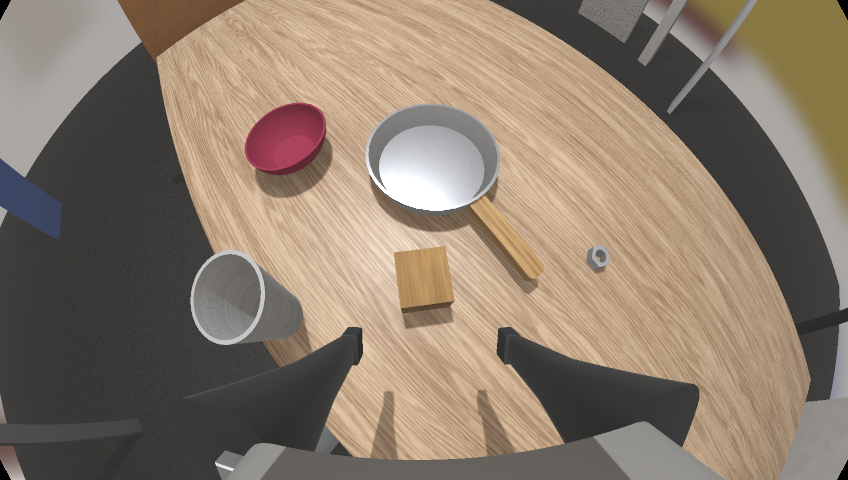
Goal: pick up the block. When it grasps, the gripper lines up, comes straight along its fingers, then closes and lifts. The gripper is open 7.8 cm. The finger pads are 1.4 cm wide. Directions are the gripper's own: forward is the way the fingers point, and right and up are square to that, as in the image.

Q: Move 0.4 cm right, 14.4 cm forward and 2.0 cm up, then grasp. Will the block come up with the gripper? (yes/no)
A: yes

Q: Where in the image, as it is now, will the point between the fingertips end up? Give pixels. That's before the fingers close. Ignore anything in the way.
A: (427, 279)

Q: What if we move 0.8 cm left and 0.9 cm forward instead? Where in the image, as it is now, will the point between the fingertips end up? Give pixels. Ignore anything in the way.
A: (415, 338)

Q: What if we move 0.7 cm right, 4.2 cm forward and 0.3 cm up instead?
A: (436, 319)

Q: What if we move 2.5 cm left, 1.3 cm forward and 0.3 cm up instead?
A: (389, 330)

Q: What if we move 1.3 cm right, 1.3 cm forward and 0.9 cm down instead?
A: (449, 349)
